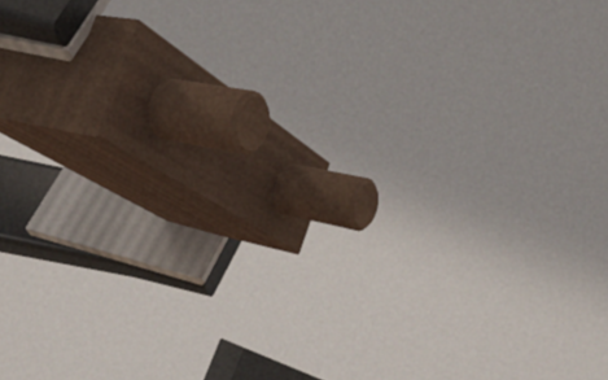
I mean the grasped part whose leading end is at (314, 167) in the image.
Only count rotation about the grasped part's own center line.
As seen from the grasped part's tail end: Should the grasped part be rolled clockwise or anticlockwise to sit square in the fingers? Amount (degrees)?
anticlockwise, 18°
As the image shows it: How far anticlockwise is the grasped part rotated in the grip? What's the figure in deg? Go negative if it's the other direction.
18
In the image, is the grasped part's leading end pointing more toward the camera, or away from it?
toward
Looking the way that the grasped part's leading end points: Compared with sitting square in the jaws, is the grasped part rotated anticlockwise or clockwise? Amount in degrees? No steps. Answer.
clockwise, 18°
